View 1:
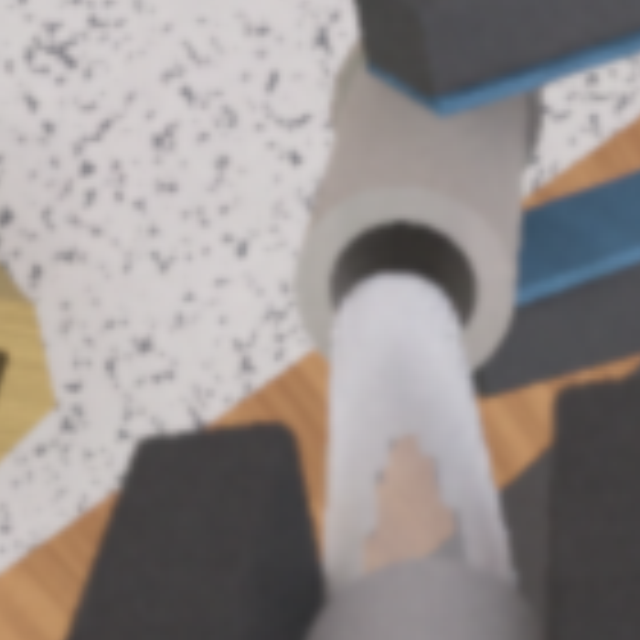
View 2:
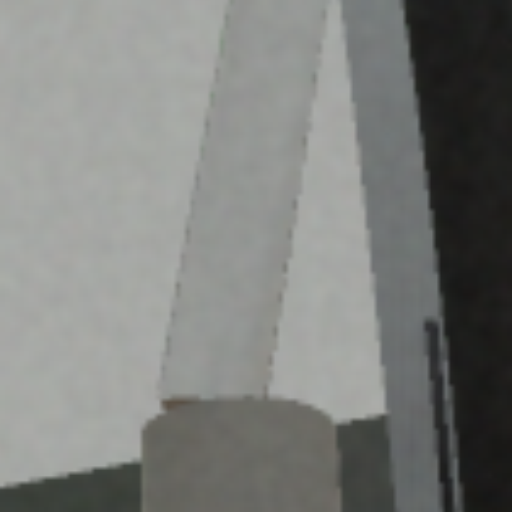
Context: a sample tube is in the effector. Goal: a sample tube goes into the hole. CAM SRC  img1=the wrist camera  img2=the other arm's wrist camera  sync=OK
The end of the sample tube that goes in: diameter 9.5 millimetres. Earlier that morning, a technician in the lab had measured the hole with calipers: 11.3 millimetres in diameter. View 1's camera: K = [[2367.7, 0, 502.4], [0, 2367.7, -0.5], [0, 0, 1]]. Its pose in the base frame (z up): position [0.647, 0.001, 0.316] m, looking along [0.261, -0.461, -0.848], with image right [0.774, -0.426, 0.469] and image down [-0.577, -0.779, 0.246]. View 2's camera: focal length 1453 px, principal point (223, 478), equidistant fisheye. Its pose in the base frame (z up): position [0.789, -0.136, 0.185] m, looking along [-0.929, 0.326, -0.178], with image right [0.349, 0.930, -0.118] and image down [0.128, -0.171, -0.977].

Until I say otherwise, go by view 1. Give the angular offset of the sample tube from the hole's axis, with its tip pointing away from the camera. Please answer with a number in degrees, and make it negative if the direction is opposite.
14

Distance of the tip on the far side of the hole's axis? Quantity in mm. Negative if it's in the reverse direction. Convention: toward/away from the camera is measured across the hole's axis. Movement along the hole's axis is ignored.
3

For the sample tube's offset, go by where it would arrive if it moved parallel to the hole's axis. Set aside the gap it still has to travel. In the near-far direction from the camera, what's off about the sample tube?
It's too far from the camera.

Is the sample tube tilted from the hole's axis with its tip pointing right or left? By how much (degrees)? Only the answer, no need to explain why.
Left, 3 deg

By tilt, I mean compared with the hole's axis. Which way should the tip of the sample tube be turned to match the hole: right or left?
Right
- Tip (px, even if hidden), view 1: (395, 334)
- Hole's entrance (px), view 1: (403, 289)
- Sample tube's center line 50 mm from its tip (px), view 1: (413, 531)
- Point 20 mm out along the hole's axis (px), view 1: (380, 410)
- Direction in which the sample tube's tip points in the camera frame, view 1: [-0.06, -0.07, 1.00]
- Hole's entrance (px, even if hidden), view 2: (238, 434)
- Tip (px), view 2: (209, 412)
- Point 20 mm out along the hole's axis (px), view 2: (228, 228)
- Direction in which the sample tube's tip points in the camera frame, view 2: [-0.16, 0.97, -0.20]
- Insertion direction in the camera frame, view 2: [0.04, 0.94, -0.33]
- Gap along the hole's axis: 2 mm
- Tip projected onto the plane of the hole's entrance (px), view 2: (210, 438)
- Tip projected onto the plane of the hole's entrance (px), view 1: (398, 320)
